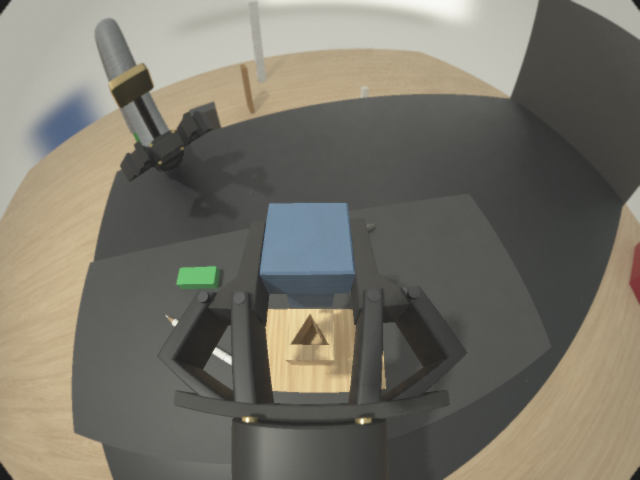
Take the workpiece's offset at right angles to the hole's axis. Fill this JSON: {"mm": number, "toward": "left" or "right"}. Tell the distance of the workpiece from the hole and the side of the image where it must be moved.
{"mm": 5.5, "toward": "left"}
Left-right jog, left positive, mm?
5.5 mm
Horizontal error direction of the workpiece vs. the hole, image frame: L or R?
R
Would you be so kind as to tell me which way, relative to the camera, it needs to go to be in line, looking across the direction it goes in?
Toward the camera
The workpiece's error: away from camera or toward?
Away from the camera.
